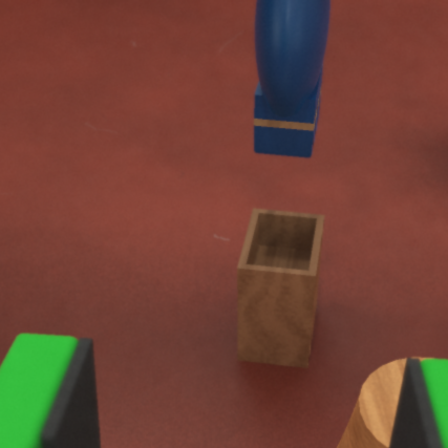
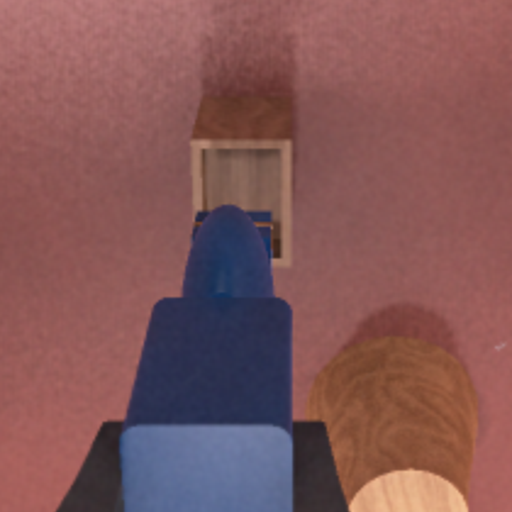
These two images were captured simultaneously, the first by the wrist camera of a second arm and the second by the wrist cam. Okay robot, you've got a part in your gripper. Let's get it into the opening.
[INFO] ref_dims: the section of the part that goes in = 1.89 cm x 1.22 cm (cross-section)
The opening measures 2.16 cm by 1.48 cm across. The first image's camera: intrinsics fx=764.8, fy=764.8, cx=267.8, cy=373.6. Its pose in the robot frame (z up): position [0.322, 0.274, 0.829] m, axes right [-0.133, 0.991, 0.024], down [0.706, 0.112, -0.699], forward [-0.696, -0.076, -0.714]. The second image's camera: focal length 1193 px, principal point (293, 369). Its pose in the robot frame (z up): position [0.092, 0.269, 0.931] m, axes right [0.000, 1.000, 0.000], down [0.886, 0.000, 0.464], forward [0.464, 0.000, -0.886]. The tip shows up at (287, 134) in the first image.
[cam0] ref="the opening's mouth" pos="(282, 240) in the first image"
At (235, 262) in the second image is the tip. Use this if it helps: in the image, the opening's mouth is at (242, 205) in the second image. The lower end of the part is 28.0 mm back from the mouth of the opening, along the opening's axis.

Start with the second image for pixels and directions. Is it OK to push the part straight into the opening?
Yes. It's lined up and straight, so slide it straight in.
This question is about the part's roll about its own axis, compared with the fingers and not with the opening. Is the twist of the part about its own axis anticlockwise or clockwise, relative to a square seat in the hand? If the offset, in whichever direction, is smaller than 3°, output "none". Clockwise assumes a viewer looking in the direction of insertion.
none
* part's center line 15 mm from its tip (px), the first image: (290, 66)
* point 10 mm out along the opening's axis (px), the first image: (284, 205)
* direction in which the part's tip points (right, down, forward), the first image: [-0.02, 0.70, 0.71]
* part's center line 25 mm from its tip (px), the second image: (228, 327)
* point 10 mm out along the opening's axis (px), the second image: (240, 224)
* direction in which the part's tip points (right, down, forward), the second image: [0.00, -0.46, 0.89]
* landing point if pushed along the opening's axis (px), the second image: (242, 205)
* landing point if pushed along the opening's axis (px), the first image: (282, 240)
